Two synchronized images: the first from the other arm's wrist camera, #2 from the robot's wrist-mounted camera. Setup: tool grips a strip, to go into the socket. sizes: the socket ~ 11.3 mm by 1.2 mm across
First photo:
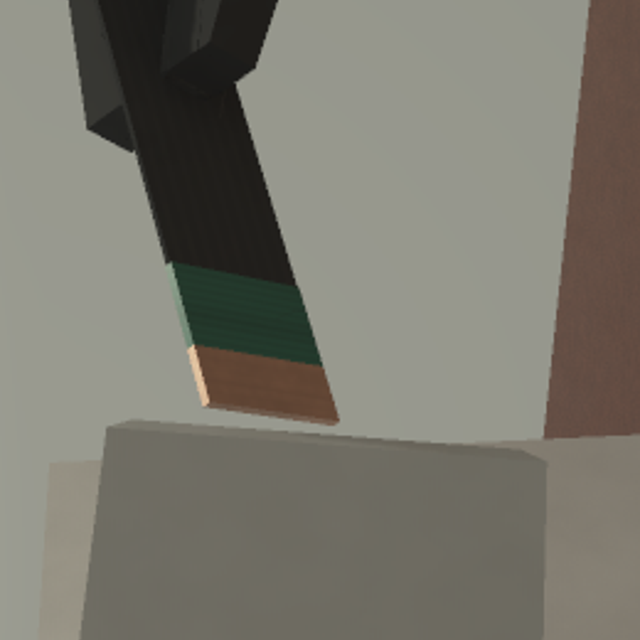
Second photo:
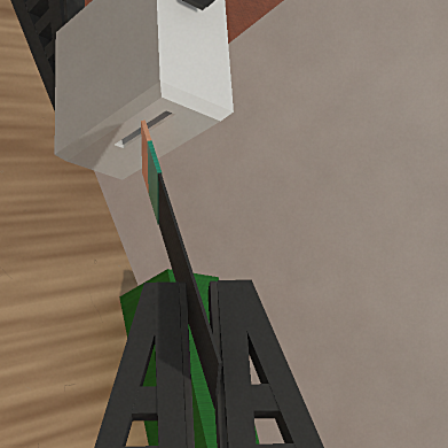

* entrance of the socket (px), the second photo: (143, 130)
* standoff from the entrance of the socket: 2.9 mm
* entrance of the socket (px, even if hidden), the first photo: (269, 457)

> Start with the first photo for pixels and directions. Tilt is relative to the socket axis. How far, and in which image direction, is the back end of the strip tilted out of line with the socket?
19° to the left

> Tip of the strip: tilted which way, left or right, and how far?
19° to the right
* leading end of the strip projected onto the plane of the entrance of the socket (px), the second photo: (143, 129)
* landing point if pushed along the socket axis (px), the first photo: (269, 456)
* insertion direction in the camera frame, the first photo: [-0.13, 0.91, -0.40]

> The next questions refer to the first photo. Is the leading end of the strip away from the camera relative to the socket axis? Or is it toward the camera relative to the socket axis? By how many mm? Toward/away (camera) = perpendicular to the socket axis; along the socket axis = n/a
toward, 0.1 mm

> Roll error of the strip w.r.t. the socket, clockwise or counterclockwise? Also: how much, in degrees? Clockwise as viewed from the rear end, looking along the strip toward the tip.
counterclockwise, 38°
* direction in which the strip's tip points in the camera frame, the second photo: [-0.18, -0.77, 0.61]
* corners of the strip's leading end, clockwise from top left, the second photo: (140, 120), (145, 119), (146, 172), (142, 173)
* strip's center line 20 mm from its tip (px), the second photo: (177, 257)
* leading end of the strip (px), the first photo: (273, 414)
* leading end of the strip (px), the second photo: (143, 147)
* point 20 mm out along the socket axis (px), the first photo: (293, 182)
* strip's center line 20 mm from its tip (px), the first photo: (196, 149)

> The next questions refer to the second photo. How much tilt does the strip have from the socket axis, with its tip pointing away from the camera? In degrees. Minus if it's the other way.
+15

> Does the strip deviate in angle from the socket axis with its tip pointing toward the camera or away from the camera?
away
